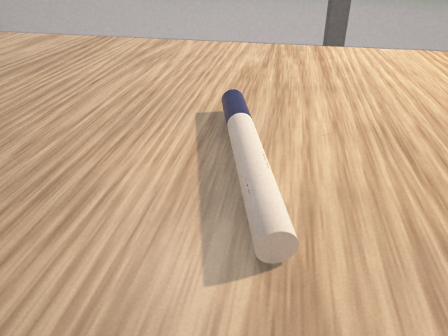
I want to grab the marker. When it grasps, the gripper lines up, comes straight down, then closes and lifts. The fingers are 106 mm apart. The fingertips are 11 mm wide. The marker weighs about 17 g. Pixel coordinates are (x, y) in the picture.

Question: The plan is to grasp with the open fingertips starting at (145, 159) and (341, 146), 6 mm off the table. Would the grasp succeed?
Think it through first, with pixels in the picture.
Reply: Way in: clear.
The fingers overlap it by 10 mm from their tips.
Width at the pads: 15 mm
Once gripped, the pads press on it head-on.
Weight: about 17 g
Center of mass: (247, 149), 1 mm horizontally from the middle of where it's gripped
The pads can hold that.
Answer: Yes
